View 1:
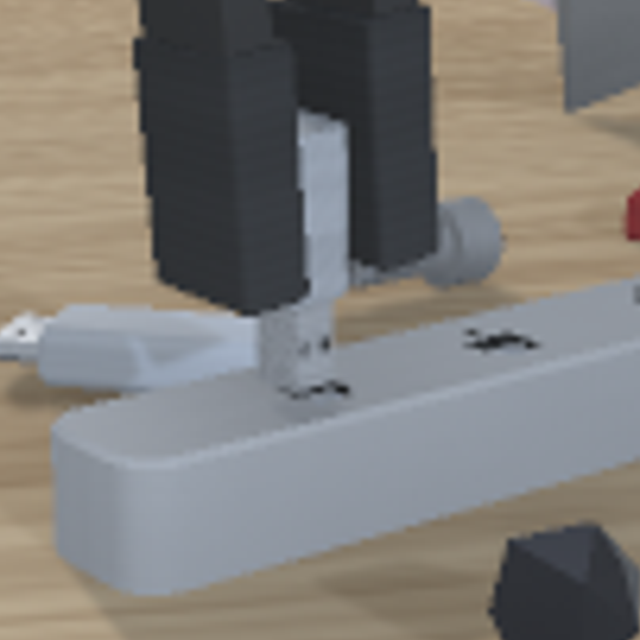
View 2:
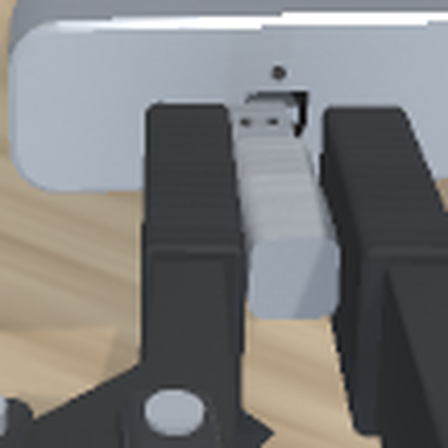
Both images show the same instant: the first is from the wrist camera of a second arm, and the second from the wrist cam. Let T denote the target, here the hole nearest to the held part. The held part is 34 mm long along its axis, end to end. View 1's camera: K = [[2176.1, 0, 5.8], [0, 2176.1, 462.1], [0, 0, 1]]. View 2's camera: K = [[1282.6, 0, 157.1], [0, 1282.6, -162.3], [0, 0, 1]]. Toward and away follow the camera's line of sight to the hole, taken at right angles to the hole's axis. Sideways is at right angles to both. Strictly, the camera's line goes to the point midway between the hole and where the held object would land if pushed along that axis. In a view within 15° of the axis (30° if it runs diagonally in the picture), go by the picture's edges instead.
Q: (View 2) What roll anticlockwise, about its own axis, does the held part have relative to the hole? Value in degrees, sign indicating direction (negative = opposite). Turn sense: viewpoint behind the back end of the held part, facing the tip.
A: 0

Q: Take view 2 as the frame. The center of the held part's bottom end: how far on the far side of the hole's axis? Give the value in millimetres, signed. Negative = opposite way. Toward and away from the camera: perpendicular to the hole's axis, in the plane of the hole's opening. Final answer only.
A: -1.3

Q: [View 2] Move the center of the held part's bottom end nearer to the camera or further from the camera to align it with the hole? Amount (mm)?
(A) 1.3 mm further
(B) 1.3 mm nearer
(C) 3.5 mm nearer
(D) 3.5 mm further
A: A
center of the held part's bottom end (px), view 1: x=296, y=380
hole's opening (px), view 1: x=318, y=390
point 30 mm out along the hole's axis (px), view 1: x=320, y=168
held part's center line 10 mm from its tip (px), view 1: x=296, y=308
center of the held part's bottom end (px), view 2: x=252, y=126
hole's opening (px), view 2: x=276, y=118
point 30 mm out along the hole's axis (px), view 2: x=326, y=234
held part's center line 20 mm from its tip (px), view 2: x=274, y=207
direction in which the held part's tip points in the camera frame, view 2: [-0.06, -0.26, 0.96]
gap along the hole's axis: 2.1 mm
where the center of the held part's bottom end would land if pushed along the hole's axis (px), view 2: x=250, y=119
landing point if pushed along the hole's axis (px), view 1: x=296, y=395

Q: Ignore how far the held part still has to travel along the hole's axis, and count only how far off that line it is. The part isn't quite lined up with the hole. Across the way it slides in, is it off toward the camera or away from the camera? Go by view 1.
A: toward

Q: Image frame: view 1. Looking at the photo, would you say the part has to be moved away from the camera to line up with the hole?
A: Yes
